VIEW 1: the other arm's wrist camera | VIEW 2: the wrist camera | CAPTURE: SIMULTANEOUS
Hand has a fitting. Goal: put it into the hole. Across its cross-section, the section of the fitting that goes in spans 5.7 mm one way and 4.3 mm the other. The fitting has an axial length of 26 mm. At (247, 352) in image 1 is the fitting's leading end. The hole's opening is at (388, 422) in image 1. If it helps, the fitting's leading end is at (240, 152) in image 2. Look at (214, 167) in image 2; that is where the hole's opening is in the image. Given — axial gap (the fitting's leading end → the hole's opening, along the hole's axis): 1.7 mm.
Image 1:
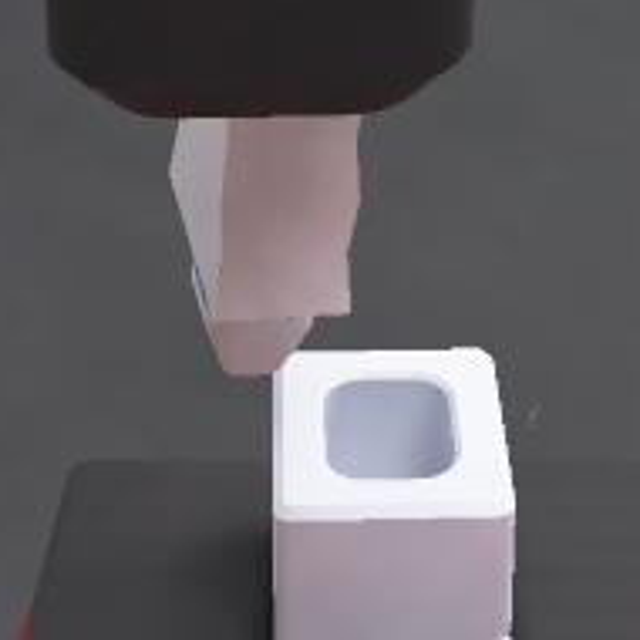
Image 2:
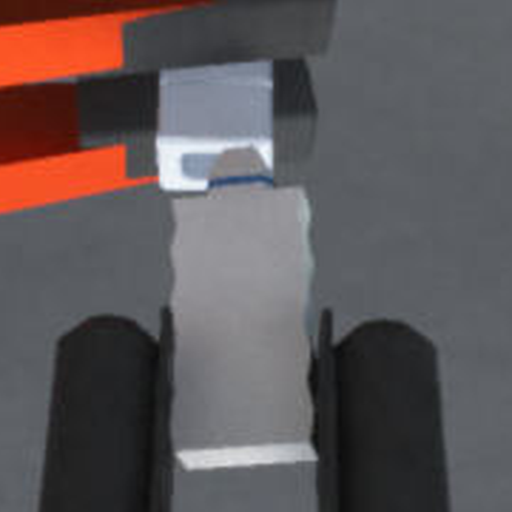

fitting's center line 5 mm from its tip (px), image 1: (255, 241)
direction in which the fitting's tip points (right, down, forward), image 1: [-0.08, 0.94, 0.33]
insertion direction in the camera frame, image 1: [-0.01, 0.93, 0.37]
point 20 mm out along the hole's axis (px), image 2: (208, 378)
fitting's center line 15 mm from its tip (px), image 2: (244, 318)
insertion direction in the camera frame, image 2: [0.02, -0.75, 0.66]
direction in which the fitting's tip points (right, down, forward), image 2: [-0.01, -0.80, 0.60]
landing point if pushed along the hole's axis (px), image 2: (240, 136)
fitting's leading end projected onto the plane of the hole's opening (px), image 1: (248, 388)
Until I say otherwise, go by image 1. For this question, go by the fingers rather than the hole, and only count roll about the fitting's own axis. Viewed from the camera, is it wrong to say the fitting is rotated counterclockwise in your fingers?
No
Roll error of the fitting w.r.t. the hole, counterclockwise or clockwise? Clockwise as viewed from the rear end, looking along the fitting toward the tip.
counterclockwise
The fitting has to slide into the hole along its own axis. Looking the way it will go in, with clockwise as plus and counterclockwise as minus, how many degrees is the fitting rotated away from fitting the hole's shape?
-10.5°
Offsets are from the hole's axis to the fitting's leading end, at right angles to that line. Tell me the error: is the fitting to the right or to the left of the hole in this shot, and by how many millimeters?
To the left, 5.5 millimeters
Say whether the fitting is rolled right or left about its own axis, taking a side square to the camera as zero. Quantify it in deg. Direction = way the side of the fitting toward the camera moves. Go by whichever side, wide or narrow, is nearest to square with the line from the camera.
12.0° right
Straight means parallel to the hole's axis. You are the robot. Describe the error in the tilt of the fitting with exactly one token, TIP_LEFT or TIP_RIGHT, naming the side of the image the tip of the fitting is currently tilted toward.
TIP_LEFT
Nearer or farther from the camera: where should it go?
nearer
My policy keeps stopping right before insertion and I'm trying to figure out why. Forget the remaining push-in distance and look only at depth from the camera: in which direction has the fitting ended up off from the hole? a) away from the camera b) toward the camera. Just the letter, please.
a
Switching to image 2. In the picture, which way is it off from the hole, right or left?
right
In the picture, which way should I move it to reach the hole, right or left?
left
